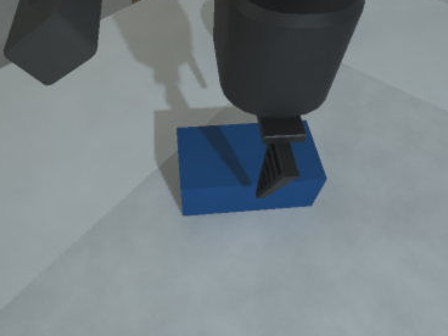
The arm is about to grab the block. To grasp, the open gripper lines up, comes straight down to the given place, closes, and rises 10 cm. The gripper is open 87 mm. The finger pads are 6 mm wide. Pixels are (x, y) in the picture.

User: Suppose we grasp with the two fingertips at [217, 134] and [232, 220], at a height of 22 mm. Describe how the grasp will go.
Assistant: It's held firmly, and lifts cleanly.
